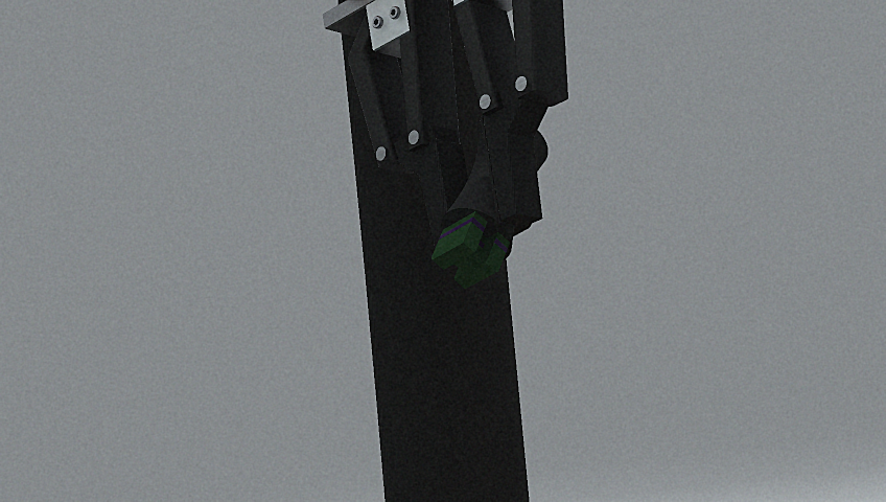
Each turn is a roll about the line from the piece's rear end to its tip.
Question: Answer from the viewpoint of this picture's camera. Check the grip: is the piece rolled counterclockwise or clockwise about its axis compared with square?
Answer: counterclockwise
